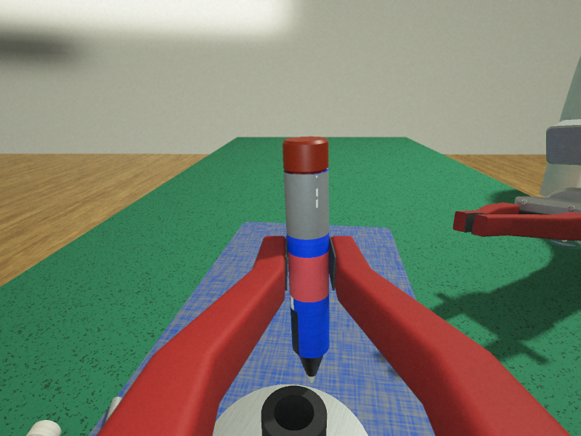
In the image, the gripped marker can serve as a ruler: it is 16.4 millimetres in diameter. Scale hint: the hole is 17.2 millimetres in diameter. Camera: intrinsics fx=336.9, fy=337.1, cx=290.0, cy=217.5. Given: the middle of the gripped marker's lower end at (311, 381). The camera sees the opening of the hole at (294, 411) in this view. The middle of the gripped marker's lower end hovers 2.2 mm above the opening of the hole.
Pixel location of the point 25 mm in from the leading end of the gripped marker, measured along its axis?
(310, 337)

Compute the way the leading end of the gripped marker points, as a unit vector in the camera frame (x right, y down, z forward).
[0.04, 0.94, 0.34]

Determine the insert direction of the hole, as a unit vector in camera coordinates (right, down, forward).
[0.01, 0.94, 0.35]

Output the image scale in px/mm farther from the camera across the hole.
2.1

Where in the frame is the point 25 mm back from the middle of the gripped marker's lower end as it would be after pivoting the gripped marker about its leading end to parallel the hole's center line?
(312, 337)

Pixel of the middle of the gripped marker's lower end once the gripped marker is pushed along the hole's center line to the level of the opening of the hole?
(311, 385)

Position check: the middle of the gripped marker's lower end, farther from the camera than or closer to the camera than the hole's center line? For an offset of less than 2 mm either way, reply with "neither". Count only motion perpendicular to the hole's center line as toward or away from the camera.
farther

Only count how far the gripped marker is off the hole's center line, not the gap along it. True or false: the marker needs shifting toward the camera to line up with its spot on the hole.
True

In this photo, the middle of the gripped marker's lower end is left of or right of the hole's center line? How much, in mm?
8 mm right

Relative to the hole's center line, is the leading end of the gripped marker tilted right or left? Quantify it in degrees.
2° right

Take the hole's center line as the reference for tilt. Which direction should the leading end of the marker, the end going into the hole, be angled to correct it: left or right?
left

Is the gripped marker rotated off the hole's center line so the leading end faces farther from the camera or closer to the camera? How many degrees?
1° closer

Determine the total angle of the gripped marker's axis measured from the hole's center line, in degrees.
2
